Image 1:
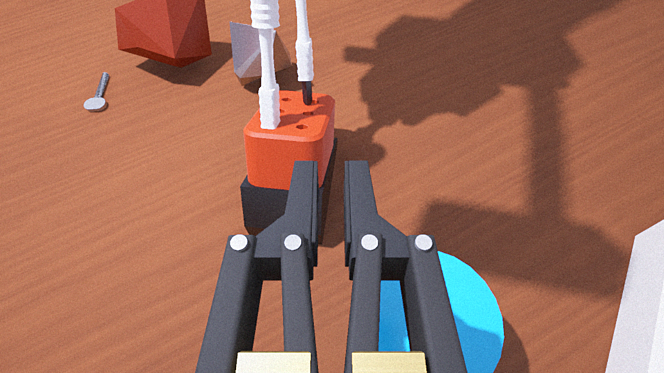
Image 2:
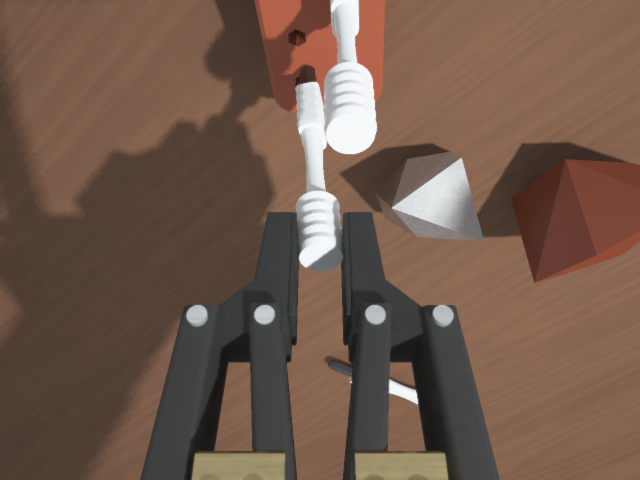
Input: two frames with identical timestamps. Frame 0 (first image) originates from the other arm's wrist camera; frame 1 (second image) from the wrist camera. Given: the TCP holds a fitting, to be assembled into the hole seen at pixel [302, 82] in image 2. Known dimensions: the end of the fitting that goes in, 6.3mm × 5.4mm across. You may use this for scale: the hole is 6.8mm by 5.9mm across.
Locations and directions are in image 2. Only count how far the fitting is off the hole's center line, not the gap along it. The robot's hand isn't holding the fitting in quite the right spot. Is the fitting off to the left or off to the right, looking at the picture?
It's off to the right.

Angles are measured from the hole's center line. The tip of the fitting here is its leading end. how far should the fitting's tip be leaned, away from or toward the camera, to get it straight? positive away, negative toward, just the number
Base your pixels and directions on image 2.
-3°

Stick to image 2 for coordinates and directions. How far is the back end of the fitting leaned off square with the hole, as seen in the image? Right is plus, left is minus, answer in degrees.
3°

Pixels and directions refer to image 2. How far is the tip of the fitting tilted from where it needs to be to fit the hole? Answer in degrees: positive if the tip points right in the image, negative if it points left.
-3°

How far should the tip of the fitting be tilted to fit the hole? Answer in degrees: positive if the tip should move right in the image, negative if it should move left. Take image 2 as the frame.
+3°

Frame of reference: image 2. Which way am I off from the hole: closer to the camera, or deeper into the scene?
Closer to the camera.

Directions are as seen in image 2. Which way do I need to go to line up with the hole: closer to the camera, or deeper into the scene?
Deeper into the scene.

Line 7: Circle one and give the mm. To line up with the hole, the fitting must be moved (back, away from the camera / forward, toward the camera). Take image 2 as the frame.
Back, away from the camera, 6.2 mm
